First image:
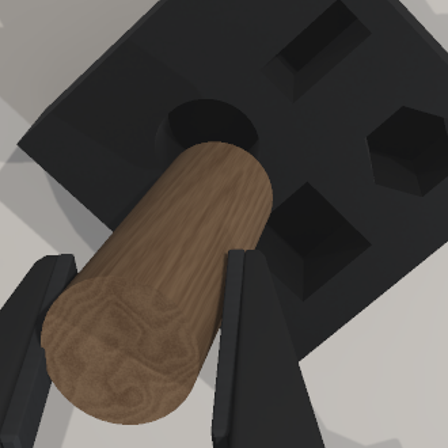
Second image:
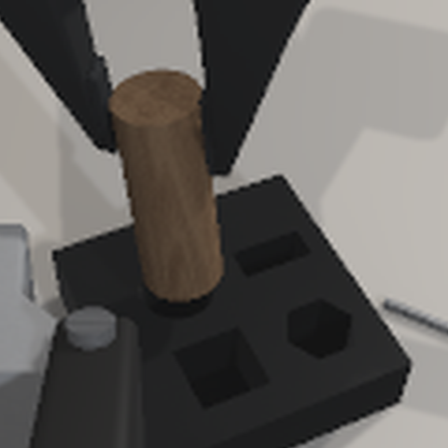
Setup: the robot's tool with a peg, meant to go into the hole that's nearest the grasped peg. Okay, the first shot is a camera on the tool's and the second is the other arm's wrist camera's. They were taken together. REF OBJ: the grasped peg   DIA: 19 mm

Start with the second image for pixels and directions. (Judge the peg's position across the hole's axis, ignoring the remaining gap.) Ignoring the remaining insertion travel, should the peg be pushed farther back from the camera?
Yes.
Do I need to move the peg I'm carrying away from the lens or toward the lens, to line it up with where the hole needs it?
I need to move it away from the lens.
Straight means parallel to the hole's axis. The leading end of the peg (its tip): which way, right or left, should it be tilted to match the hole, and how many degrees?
Left, 5°
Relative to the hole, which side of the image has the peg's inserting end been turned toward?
Right
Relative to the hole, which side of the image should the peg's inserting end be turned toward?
Left
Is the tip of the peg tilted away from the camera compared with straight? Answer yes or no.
no
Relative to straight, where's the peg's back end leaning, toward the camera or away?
It's leaning away from the camera.
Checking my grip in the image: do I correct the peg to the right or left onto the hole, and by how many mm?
Left, 2 mm
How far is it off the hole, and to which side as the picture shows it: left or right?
2 mm to the right
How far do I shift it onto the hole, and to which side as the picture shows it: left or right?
2 mm to the left
